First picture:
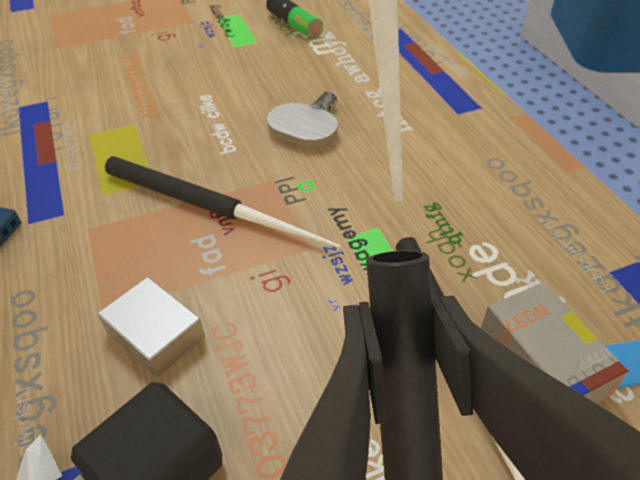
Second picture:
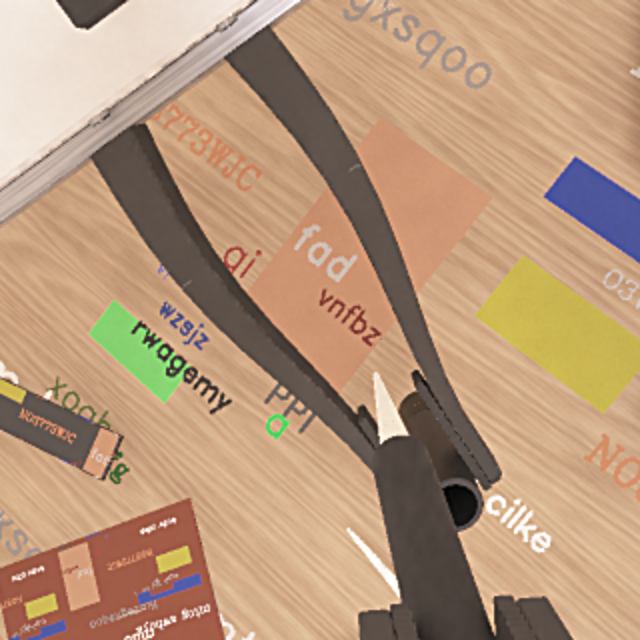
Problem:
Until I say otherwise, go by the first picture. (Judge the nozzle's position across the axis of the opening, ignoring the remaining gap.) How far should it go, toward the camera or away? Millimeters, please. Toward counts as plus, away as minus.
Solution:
-42.6 mm

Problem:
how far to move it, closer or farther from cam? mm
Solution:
farther, 42.6 mm

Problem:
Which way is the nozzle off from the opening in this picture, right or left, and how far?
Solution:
Right, 0.9 mm

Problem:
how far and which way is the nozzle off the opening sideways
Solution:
0.9 mm right

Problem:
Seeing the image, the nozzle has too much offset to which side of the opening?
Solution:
The right
